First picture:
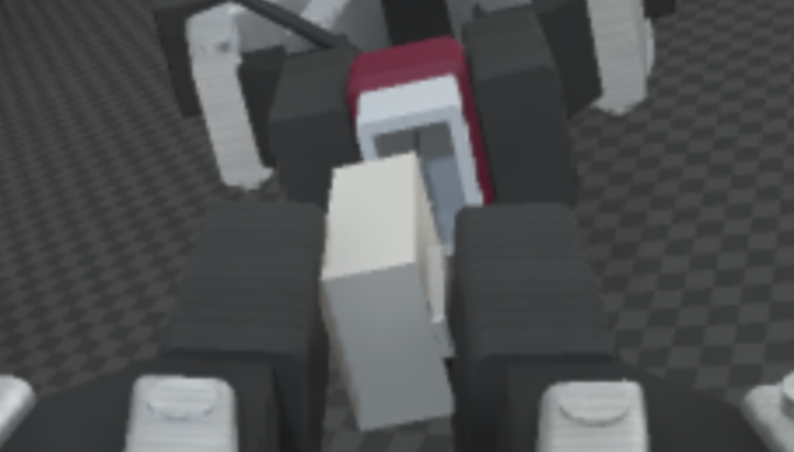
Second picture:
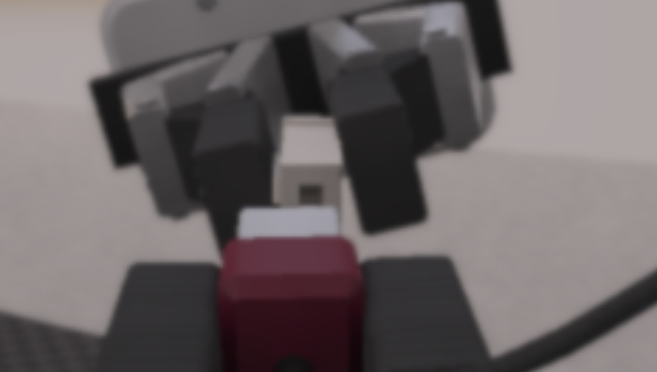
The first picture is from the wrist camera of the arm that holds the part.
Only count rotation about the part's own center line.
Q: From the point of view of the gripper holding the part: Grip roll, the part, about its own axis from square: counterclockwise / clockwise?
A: Counterclockwise

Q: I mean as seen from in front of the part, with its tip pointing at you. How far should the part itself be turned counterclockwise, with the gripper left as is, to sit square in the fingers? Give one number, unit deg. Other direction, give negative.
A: 14.4

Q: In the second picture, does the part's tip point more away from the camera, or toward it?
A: Toward

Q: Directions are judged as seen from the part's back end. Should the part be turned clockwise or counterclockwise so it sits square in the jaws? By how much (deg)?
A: Clockwise, 14.4 degrees

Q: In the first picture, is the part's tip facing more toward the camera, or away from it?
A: Away
